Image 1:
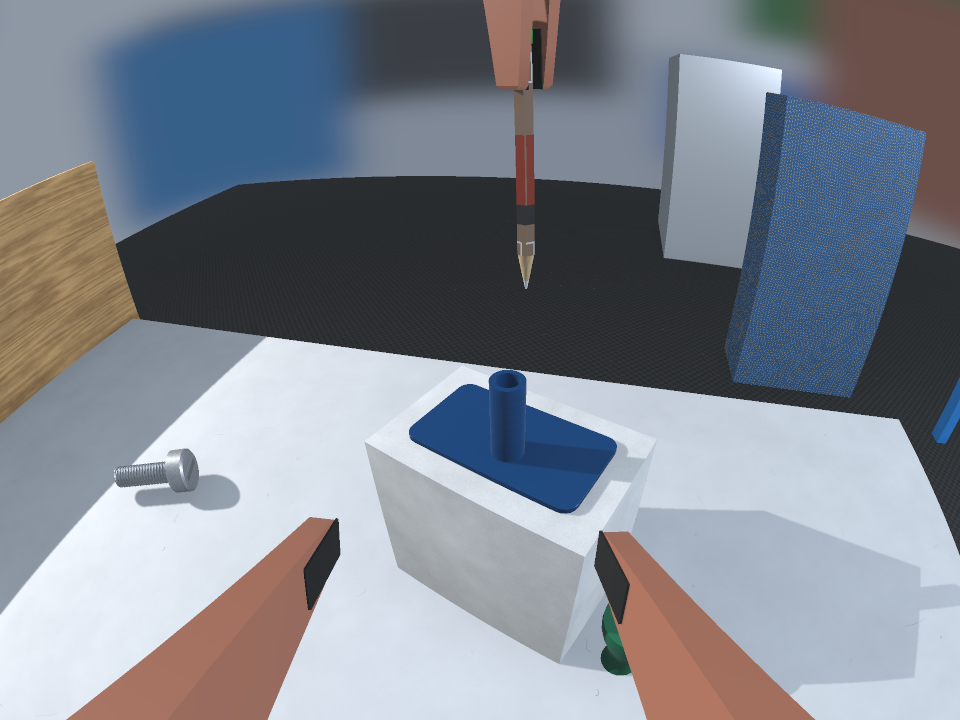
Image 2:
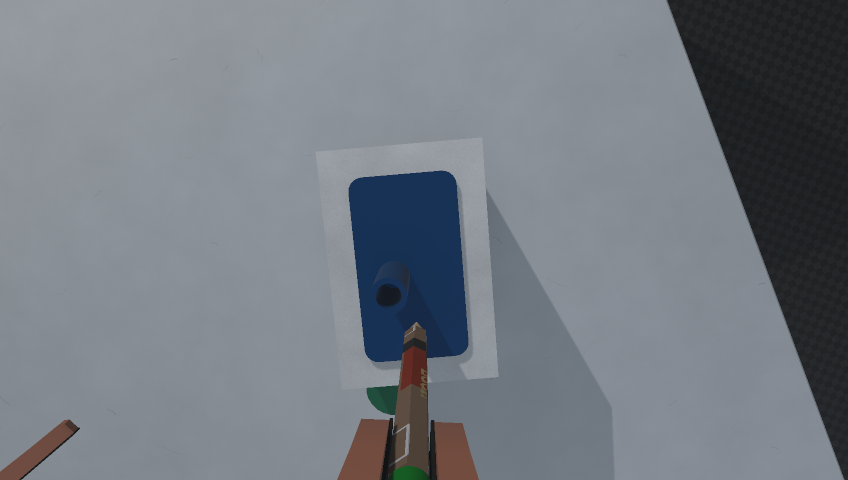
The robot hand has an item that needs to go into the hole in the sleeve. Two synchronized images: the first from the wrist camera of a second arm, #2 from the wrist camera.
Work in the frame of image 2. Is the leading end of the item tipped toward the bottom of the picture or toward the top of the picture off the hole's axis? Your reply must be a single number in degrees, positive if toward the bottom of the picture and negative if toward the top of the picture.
1

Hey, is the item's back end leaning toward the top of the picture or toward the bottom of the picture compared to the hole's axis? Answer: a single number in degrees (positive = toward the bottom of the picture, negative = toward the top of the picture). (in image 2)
-1

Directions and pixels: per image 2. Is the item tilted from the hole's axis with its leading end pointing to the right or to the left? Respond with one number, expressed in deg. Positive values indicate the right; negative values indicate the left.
0
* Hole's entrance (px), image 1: (507, 380)
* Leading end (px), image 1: (526, 288)
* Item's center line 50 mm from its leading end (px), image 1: (525, 171)
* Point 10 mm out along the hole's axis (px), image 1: (507, 361)
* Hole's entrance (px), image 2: (388, 296)
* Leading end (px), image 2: (416, 323)
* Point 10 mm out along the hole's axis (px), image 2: (386, 301)
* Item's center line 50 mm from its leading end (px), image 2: (414, 376)
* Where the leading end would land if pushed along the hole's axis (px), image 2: (417, 296)
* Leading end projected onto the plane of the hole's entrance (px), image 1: (525, 367)
